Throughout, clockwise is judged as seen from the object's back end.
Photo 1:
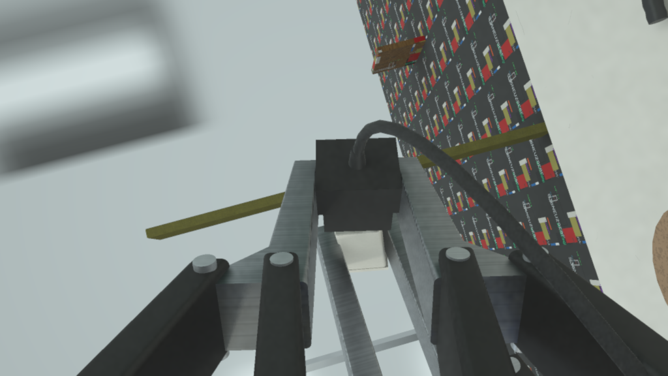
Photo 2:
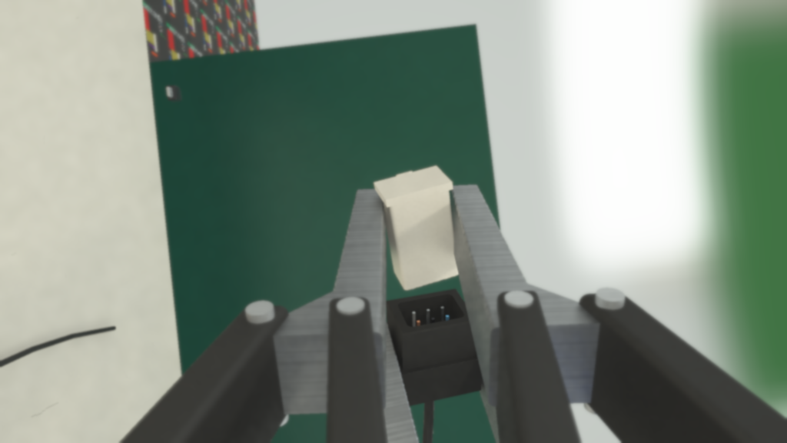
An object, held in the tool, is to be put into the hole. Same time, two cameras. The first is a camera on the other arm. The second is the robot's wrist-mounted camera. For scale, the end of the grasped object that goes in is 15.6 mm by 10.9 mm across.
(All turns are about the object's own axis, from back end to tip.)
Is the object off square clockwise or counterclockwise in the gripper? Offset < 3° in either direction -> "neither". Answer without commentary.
Counterclockwise
